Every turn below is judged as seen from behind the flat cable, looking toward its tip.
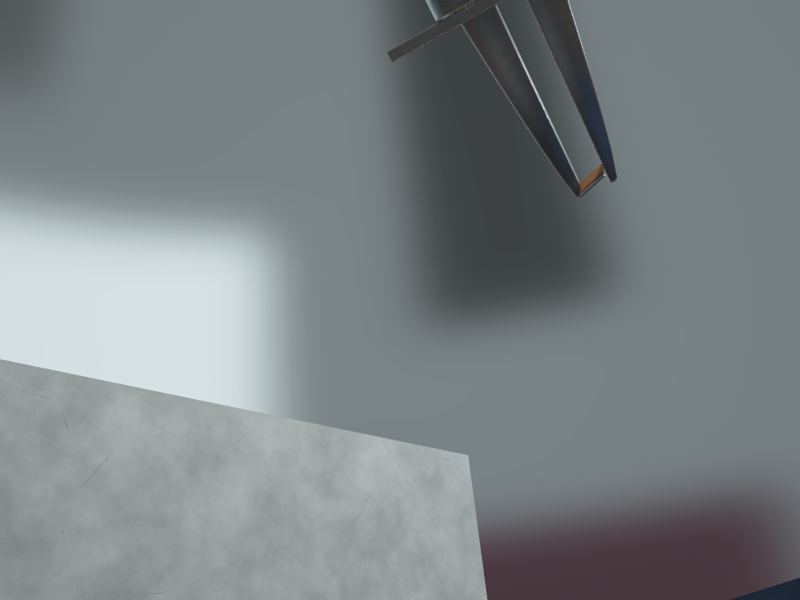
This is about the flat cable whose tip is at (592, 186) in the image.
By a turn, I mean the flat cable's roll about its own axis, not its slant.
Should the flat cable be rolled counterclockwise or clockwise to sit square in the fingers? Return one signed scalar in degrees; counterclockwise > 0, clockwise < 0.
+18
